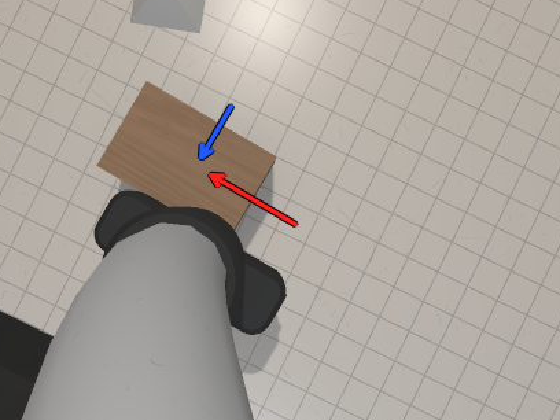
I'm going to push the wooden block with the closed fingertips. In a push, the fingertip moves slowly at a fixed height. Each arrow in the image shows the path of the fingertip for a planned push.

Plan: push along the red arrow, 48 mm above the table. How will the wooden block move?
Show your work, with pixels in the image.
The push goes from (295, 224) to (211, 175).
In the image, it goes mostly left.
The center of mass is at (192, 165). Projected to the push's height, it's at (189, 162).
The push's line passes through the center of mass.
Pushing left, through the center of mass, slides it with almost no turn.
Answer: It slides along with almost no turn.
